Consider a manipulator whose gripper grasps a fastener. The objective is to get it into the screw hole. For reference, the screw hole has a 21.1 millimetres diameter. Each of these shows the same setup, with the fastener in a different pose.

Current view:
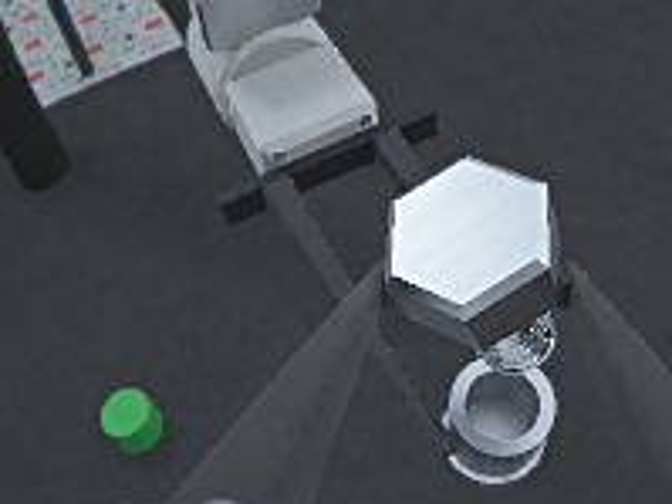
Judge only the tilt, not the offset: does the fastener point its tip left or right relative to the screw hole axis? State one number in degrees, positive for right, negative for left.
+16.5

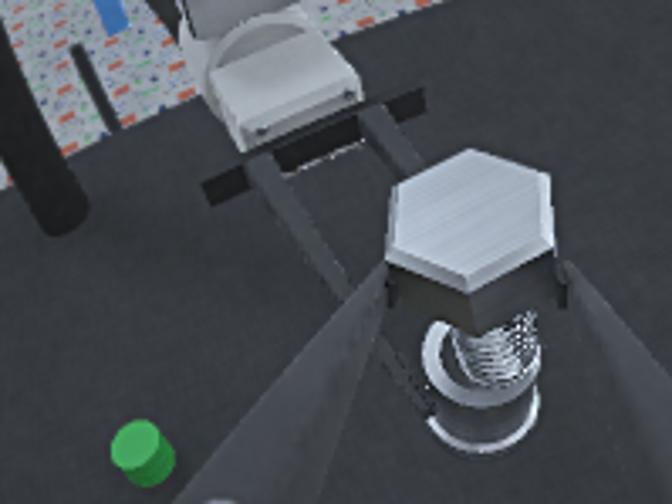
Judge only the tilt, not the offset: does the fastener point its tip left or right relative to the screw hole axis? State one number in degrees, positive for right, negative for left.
+8.0
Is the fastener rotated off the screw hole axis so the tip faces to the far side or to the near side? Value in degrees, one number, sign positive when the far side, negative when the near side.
-3.7
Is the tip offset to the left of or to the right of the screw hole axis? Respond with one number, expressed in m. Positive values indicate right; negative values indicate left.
+0.0043

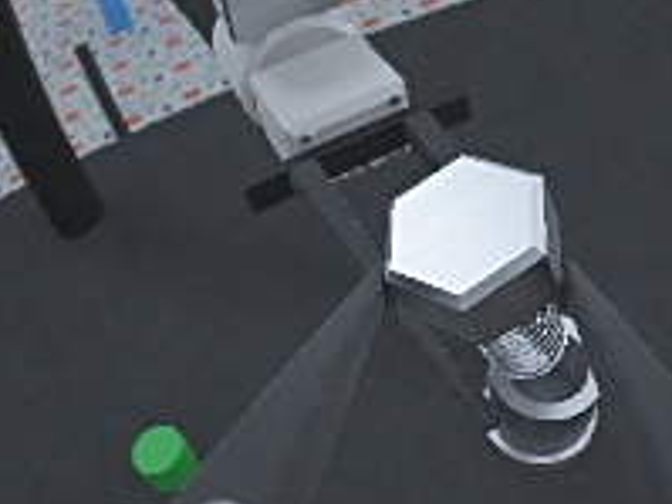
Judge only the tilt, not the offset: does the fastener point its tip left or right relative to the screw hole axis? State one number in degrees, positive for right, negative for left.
+16.6
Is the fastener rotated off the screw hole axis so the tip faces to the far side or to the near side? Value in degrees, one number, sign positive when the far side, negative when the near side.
+4.0
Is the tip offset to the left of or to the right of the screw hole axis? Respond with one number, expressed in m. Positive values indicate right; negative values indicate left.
-0.0057

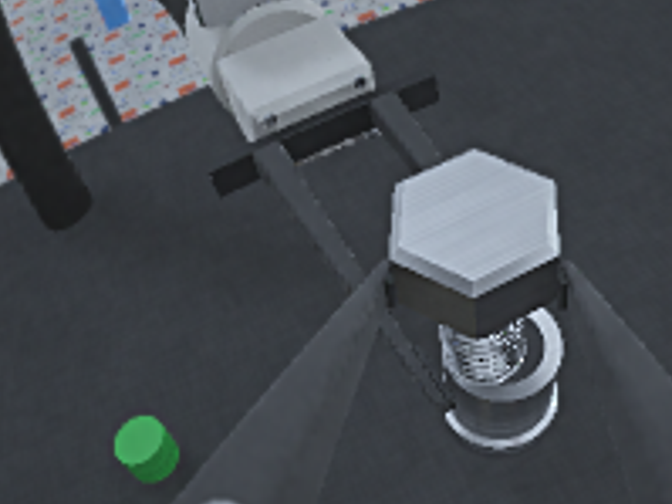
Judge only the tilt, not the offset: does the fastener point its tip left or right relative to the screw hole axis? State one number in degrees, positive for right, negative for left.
+2.9
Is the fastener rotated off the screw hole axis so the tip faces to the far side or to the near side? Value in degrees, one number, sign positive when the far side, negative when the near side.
-2.5
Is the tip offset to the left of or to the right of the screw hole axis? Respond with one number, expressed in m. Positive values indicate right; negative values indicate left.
-0.0043

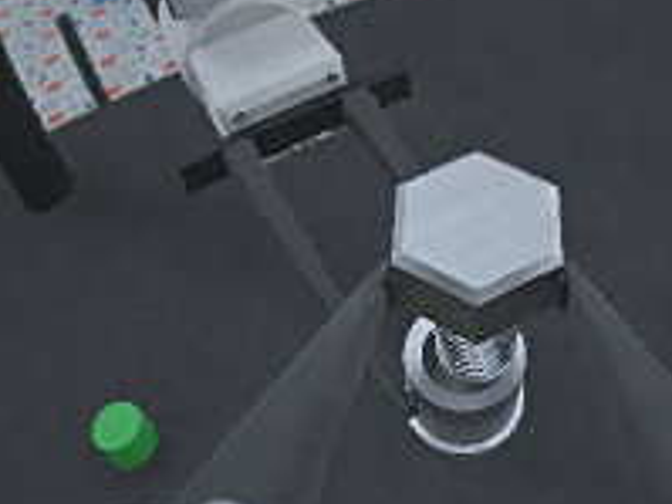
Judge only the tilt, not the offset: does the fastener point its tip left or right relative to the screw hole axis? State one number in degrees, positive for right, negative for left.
+1.1
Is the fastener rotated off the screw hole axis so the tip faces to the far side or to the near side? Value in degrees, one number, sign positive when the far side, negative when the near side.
-1.7
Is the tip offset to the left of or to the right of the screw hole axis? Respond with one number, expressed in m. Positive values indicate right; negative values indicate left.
+0.0027

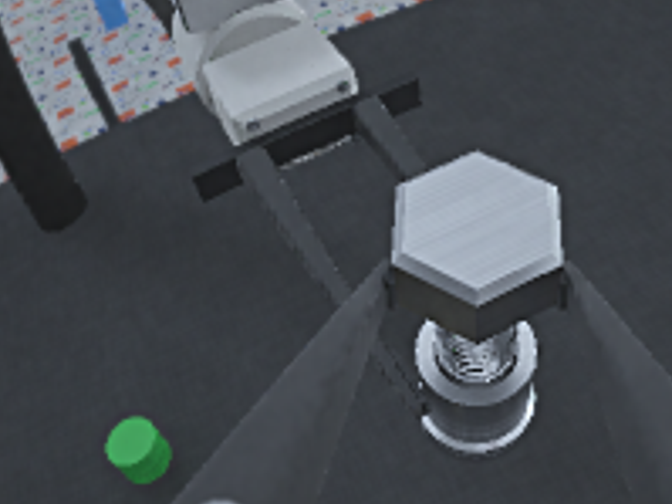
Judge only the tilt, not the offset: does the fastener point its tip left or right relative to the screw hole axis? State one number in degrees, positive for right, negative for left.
0.0
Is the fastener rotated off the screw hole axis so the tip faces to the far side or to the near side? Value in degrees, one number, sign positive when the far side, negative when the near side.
0.0
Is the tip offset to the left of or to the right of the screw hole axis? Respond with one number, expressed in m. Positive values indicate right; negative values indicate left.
0.0000

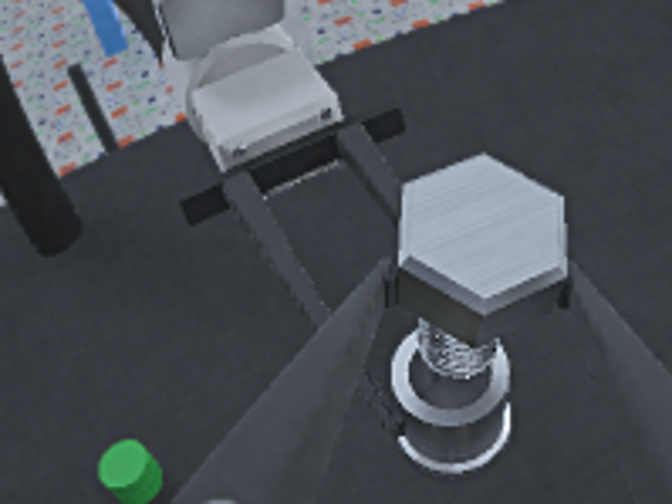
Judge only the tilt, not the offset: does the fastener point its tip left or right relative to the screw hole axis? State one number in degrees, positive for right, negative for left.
-6.3
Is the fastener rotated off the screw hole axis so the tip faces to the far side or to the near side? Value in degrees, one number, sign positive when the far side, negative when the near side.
+5.1
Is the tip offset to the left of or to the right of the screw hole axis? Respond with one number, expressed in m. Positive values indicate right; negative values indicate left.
+0.0020

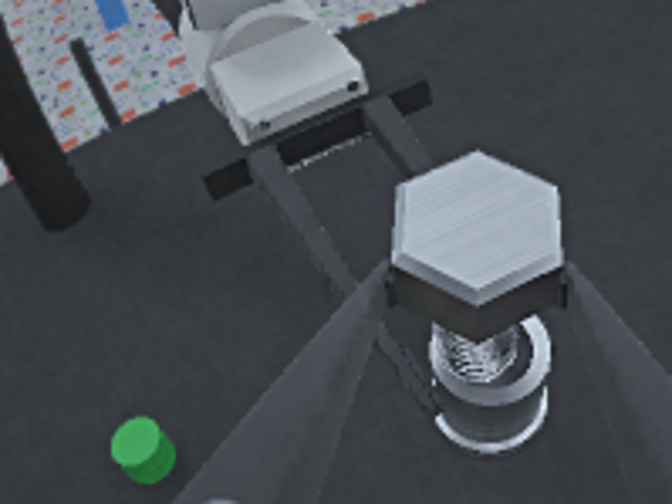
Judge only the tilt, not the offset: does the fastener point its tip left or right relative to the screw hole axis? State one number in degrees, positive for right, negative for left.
0.0
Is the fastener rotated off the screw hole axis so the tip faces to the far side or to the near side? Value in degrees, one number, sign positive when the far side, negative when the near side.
0.0
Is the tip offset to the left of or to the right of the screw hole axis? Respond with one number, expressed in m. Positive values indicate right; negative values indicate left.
-0.0035
